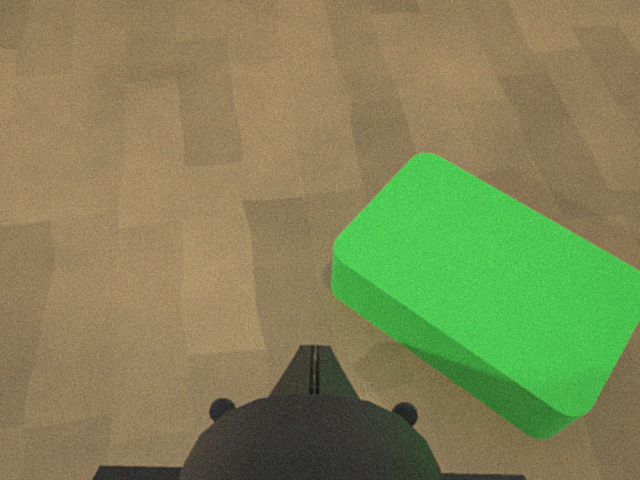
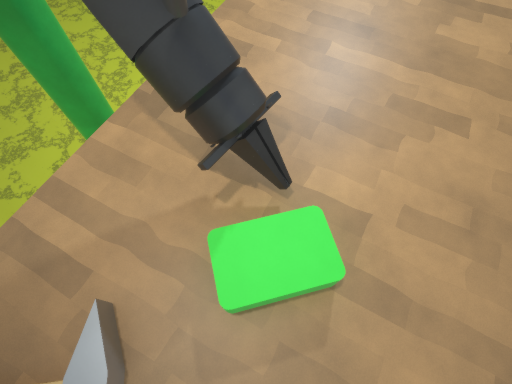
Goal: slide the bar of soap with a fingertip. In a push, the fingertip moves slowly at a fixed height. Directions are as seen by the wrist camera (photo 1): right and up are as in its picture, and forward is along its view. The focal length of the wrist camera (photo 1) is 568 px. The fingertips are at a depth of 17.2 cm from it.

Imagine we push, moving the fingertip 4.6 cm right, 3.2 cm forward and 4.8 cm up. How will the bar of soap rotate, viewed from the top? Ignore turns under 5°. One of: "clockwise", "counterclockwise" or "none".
clockwise

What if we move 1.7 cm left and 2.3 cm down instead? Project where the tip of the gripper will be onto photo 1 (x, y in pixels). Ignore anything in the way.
(260, 432)

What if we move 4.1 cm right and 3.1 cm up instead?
(449, 254)
